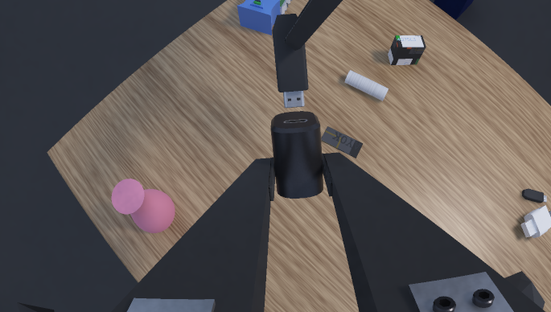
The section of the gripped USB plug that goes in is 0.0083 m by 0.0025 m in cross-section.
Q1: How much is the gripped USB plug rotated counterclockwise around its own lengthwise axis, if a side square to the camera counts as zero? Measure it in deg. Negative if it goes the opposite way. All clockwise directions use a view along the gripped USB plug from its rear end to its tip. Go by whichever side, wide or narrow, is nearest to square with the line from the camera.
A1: 1
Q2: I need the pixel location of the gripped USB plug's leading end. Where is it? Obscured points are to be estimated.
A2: (294, 106)
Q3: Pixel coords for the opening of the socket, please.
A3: (295, 121)
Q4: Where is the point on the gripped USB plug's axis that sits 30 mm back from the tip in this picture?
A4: (288, 32)
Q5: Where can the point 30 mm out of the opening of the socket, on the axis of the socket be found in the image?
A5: (289, 47)
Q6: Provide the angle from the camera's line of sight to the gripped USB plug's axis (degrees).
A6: 77 deg
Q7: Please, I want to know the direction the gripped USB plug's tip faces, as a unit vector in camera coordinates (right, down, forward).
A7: [0.10, 0.93, 0.35]
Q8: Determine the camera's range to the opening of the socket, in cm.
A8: 15.2 cm
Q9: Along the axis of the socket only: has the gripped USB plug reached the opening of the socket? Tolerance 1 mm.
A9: no
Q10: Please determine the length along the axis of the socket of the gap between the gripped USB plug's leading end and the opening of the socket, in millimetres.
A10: 6 mm
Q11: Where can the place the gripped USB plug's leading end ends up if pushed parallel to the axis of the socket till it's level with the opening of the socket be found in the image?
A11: (295, 121)
